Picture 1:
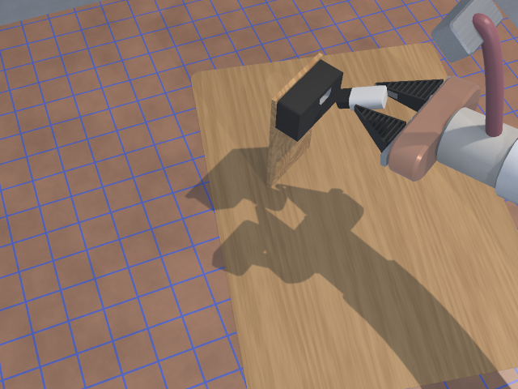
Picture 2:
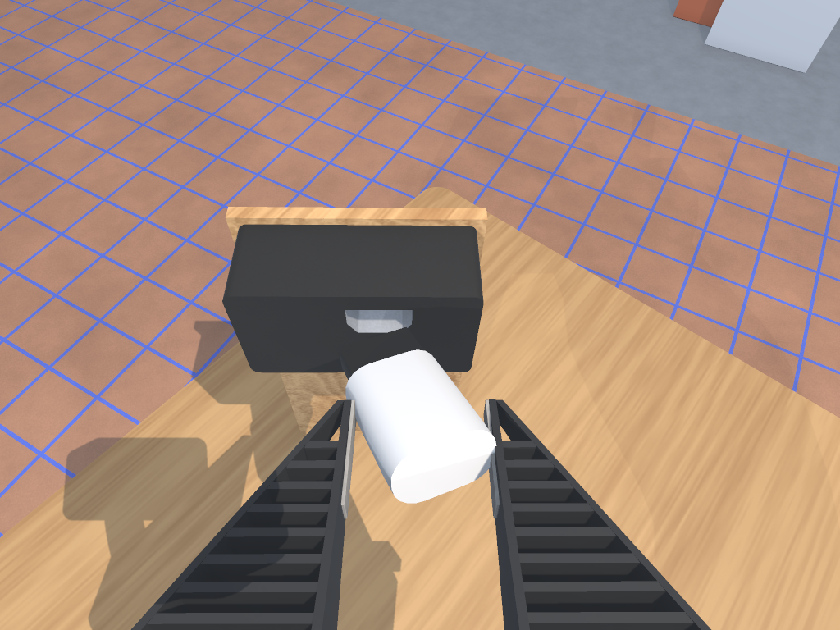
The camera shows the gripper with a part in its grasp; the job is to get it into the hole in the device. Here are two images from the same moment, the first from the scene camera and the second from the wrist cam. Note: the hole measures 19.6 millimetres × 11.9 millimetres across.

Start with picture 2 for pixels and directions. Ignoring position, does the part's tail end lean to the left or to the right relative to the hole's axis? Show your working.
Tip at (375, 354)
30 mm back along its center line: (417, 421)
If it were straight, that would be at (371, 460)
The difference has a component of 43.0 px to the right
At about 4.22 px/mm, that's 43.0 / 4.22 = 10.2 mm
Its tail end leans asin(10.2 / 30) = 20° that way, so its tip points to the left
So: right
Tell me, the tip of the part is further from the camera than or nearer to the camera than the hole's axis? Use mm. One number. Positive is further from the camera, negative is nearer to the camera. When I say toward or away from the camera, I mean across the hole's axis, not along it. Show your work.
Picture 2: tip at (375, 354), hole at (379, 321)
Picture 1: tip at (339, 99), hole at (325, 97)
Let g be the gap along the axis, d the offset away from picture 2's camera, and s the offset to the right in picture 2
s ≈ -0.8 mm
In picture 2 it looks 8.9 mm out along the axis: 0.83 g + 0.56 d = 8.9
In picture 1 it looks -4.8 mm across the axis (down is positive): 0.65 d - 0.76 s = -4.8
Solving: g = 16.3 mm, d = -8.3 mm
So: -8.3
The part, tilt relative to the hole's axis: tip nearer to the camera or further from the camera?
further
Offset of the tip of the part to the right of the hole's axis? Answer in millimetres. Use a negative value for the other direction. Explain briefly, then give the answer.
Tip at (375, 354), hole at (379, 321)
Gap along the axis ≈ 16.4 mm
Pushed straight in, it lands at (377, 305)
Its miss has a component of 2.8 px to the left
Scale that way ≈ 3.4 px/mm
Offset = 2.8 / 3.4 = 0.8 mm
So: -0.8
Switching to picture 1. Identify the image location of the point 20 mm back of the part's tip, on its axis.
(358, 98)
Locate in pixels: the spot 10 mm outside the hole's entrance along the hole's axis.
(333, 101)
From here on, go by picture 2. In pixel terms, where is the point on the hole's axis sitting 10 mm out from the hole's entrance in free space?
(378, 350)
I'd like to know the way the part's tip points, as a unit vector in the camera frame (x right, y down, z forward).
[-0.38, -0.46, 0.80]
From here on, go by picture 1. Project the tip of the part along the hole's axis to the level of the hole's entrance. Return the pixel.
(325, 91)
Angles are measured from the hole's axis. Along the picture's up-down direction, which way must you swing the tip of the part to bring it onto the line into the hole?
Upward
